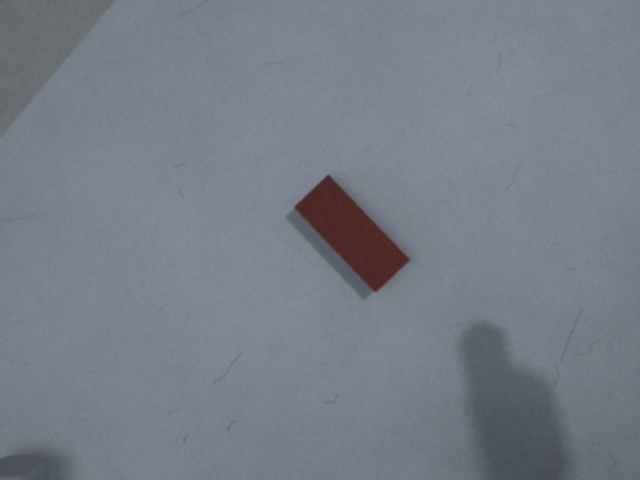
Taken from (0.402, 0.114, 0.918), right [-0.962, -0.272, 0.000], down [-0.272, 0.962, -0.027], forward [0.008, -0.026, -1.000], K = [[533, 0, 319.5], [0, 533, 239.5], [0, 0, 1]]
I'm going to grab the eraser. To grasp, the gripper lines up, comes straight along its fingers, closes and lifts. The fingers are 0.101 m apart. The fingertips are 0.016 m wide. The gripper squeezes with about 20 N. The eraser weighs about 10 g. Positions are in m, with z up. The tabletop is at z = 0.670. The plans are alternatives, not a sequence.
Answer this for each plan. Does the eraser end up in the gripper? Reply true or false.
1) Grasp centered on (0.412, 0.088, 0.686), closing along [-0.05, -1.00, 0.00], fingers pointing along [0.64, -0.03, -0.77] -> false
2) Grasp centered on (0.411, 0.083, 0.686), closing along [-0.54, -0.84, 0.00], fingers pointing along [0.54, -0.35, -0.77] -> false
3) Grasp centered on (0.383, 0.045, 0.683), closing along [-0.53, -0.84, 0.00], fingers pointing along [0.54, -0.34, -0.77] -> false
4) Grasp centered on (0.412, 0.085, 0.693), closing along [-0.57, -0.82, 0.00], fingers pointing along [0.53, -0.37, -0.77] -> false
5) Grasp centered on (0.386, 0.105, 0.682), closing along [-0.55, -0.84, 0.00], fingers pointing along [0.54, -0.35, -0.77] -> true
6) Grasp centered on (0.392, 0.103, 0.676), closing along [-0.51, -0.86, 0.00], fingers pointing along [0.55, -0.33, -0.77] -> true
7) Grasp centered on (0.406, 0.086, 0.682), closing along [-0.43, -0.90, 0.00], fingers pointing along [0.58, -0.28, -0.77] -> true
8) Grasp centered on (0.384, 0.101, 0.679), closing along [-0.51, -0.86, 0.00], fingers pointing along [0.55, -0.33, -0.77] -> true
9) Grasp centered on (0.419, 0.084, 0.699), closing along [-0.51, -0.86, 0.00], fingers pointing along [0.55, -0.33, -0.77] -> false
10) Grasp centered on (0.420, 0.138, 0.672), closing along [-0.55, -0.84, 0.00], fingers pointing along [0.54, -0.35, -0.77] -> false
